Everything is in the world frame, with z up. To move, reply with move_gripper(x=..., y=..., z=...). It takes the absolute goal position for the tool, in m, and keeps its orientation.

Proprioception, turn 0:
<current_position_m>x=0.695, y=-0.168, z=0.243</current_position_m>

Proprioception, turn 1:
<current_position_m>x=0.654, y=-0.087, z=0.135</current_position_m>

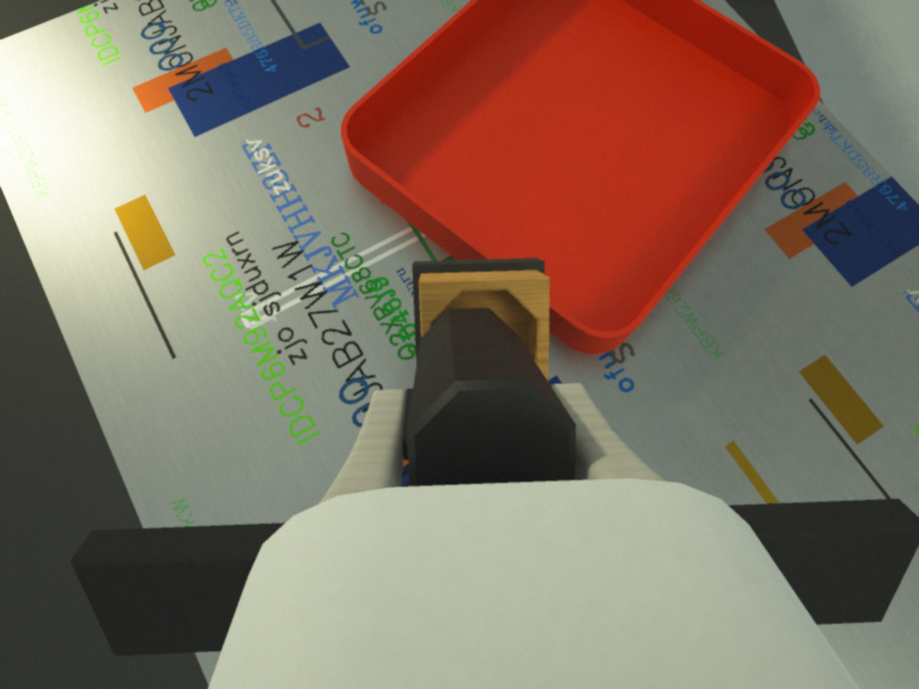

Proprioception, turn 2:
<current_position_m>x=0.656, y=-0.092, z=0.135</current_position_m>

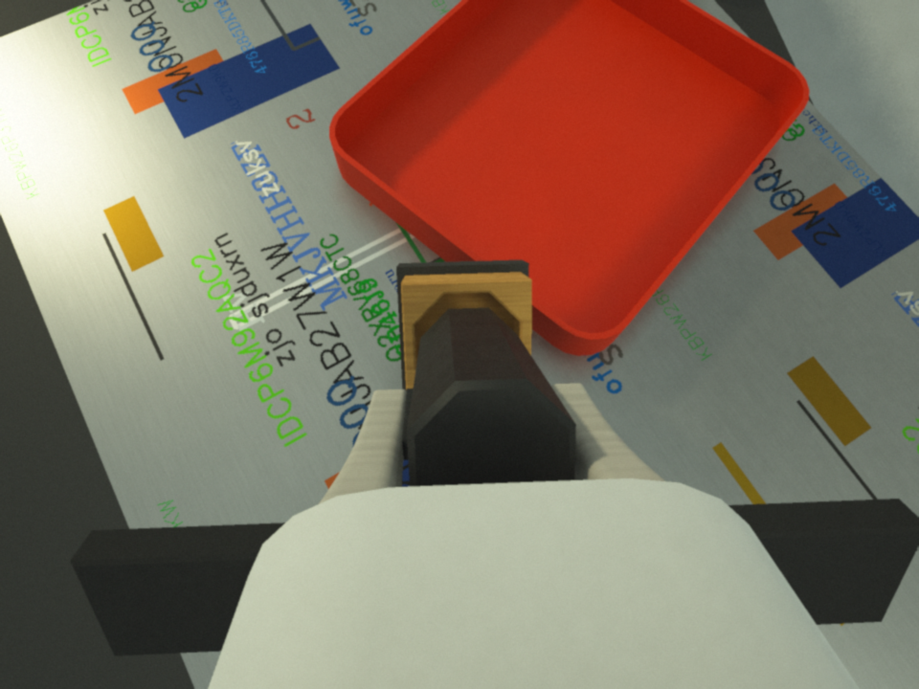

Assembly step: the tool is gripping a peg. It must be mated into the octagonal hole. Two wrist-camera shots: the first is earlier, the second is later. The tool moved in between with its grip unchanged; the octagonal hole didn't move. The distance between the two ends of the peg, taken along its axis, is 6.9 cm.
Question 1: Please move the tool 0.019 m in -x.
move_gripper(x=0.637, y=-0.092, z=0.135)
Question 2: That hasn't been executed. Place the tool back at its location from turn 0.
move_gripper(x=0.695, y=-0.168, z=0.243)
